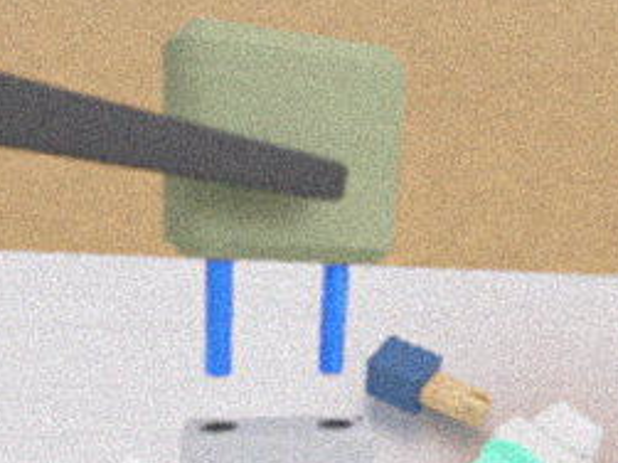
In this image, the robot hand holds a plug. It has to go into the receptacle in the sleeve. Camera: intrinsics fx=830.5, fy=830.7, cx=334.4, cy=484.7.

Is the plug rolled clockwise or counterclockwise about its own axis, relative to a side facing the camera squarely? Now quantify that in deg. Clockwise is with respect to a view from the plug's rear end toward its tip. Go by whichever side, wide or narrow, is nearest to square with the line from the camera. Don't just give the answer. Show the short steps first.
Across its tip, its midline runs from (204, 376) to (341, 373)
Square to the camera, that would run from (202, 371) to (347, 378)
So it's rolled about 21° counterclockwise
Answer: Counterclockwise, 21°
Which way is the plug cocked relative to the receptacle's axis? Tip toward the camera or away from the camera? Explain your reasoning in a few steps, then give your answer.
If it were straight, the plug would be seen about 76° from end-on
It's seen about 80° from end-on
Its rear end leans 80 - 76 = 4° away from the camera, so its tip points toward the camera
Answer: Toward
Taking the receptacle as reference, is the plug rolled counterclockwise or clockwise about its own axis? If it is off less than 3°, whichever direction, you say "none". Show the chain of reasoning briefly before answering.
Across its tip, its midline runs from (204, 376) to (341, 373)
Matched to the receptacle, that would run from (202, 371) to (347, 378)
So it's rolled about 20° counterclockwise
Answer: Counterclockwise
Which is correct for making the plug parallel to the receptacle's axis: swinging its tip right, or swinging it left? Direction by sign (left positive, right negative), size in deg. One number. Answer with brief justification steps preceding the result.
Tip at (275, 375)
30 mm back along its center line: (283, 174)
If it were straight, that would be at (268, 173)
The difference has a component of 14.7 px right
At about 6.81 px/mm, that's 14.7 / 6.81 = 2.2 mm
Its rear end leans asin(2.2 / 30) = 4° that way, so its tip points left
Answer: -4
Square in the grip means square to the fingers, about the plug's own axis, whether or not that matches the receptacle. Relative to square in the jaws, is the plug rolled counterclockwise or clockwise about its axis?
Counterclockwise
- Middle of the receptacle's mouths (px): (277, 425)
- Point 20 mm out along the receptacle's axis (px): (273, 301)
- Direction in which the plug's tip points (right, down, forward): [-0.06, 0.95, 0.30]
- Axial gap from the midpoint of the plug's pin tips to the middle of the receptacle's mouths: 8.4 mm
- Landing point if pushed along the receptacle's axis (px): (277, 425)
